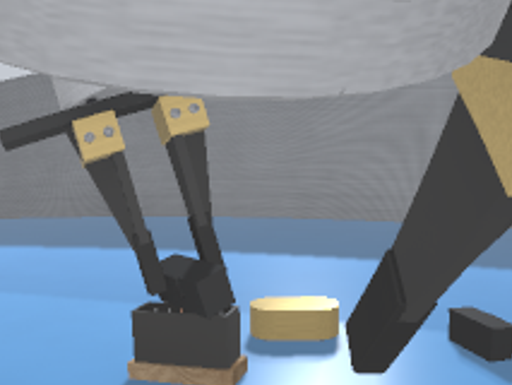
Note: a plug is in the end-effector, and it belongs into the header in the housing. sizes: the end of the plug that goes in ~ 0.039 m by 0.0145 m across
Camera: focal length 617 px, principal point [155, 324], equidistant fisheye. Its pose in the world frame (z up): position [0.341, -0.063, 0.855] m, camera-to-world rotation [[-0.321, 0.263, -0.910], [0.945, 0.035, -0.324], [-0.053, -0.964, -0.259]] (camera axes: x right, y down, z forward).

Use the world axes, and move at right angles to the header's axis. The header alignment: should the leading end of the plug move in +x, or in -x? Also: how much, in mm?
Hard to tell from this view: somewhere between 2.0 mm -x and 11.0 mm +x. I'd look again from closer, or from another side.

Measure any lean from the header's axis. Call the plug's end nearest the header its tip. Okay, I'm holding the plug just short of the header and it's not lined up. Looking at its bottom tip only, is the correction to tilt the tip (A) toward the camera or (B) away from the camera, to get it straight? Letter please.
A

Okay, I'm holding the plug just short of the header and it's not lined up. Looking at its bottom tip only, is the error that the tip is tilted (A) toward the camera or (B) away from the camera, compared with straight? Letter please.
B

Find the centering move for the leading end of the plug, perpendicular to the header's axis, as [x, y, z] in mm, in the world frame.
[1.1, -4.8, 0.0]

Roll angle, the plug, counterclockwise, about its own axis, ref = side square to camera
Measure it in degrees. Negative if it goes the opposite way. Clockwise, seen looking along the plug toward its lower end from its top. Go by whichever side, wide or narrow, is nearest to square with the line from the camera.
26

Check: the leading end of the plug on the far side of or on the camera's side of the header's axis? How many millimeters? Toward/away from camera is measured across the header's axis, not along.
Unclear from this view: somewhere between 4.0 mm to the camera's side and 14.0 mm to the far side. A closer look or another angle would help.

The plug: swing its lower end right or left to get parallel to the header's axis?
left

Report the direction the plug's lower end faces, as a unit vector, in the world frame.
[-0.25, 0.21, -0.94]

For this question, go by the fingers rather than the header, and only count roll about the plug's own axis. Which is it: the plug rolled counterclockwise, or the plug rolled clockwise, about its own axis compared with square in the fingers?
counterclockwise

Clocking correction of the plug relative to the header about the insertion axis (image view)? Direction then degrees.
CCW 39 deg

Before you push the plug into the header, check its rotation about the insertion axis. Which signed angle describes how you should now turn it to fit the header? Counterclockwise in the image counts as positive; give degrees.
+39°

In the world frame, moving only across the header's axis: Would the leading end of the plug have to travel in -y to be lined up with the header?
yes
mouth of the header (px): [185, 308]
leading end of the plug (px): [196, 301]
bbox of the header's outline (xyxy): [136, 302, 235, 315]
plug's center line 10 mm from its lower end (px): [189, 280]
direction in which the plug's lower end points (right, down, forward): [0.33, 0.85, 0.40]
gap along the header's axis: 2.7 mm
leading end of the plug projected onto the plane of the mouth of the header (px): [196, 307]
